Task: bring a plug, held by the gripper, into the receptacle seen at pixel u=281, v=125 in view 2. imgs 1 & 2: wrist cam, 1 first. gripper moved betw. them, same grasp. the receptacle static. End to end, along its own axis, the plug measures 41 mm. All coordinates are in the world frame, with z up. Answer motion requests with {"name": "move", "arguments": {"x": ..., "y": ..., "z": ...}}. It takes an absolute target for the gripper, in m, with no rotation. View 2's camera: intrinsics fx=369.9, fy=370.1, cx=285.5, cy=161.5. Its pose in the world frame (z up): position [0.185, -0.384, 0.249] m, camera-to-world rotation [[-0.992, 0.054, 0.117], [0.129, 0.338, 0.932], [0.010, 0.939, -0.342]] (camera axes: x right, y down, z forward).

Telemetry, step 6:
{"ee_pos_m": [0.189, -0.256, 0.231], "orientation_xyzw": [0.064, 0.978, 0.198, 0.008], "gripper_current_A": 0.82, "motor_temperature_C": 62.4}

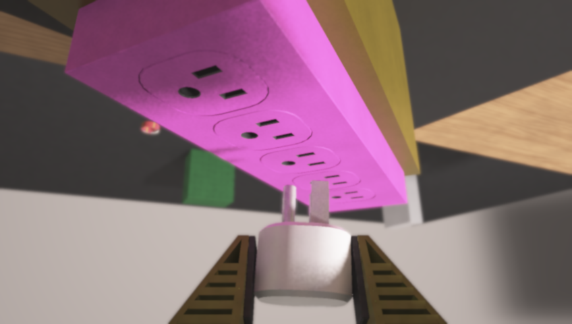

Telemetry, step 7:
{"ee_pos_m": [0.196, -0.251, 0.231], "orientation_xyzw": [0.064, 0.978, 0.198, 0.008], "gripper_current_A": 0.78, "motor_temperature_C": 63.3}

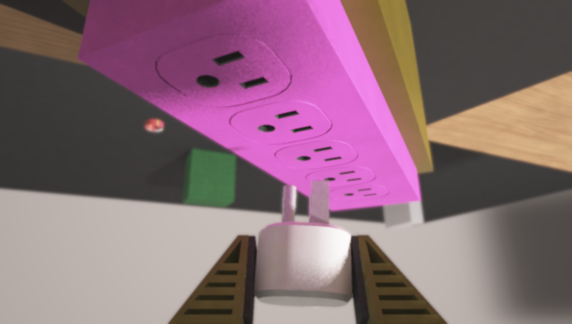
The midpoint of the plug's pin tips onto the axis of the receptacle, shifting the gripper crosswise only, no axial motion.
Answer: {"name": "move", "arguments": {"x": 0.202, "y": -0.270, "z": 0.231}}
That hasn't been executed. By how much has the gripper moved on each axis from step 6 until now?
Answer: [0.007, 0.005, 0.000]
